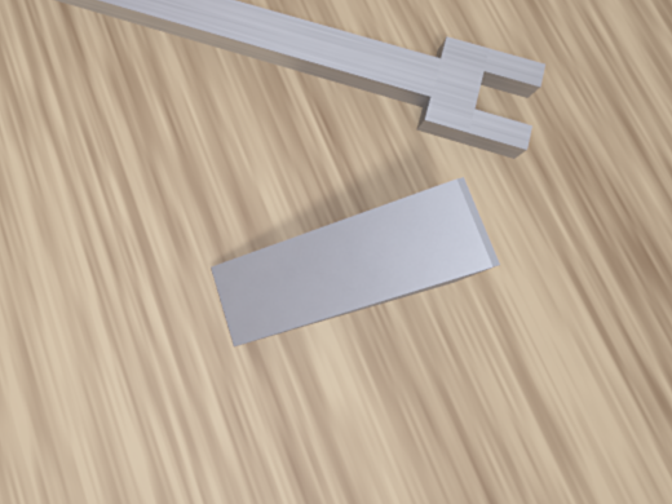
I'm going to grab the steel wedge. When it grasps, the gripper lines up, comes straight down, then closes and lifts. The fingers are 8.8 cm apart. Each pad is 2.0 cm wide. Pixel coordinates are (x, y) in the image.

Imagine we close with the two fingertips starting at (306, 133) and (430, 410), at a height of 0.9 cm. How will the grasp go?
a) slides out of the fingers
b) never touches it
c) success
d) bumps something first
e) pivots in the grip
c
